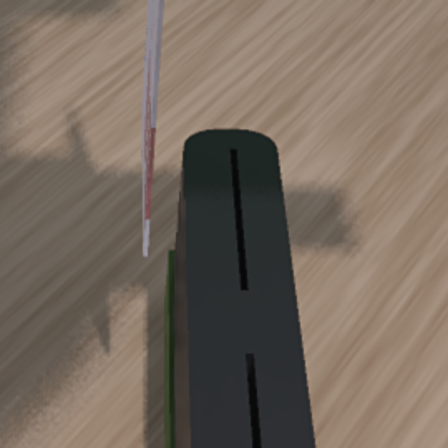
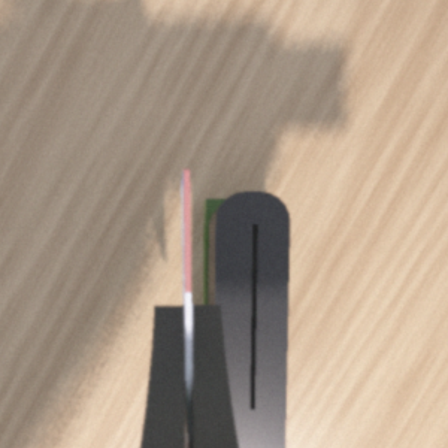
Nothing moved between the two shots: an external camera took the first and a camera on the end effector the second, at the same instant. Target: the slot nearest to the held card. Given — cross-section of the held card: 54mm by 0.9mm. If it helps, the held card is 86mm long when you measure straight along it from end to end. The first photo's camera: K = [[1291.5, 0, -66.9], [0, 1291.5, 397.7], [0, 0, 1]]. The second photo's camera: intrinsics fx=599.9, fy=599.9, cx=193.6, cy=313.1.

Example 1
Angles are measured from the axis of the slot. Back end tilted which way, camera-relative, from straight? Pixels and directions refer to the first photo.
Toward the camera.

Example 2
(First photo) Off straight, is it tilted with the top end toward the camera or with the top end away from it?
Top toward

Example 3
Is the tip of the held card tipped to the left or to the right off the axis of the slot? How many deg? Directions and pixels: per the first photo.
left, 0.2°

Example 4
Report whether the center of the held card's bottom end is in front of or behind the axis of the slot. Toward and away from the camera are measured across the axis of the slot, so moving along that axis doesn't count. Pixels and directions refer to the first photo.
behind

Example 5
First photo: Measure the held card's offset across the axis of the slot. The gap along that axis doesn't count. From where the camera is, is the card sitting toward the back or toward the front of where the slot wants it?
back
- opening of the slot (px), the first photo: [238, 214]
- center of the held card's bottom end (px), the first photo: [144, 178]
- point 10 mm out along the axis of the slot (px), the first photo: [243, 175]
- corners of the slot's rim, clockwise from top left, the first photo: [229, 150], [236, 150], [248, 288], [240, 288]
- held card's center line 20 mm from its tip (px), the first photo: [148, 102]
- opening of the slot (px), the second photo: [253, 318]
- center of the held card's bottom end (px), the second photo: [183, 283]
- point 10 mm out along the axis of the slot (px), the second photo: [258, 322]
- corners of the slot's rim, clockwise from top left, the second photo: [252, 226], [258, 226], [255, 407], [249, 407]
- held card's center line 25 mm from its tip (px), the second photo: [184, 296]
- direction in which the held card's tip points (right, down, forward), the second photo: [-0.03, -0.18, 0.98]
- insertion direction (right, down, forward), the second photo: [-0.03, -0.10, 0.99]
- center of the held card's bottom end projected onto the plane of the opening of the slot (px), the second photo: [183, 283]
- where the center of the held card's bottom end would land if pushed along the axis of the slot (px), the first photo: [143, 187]
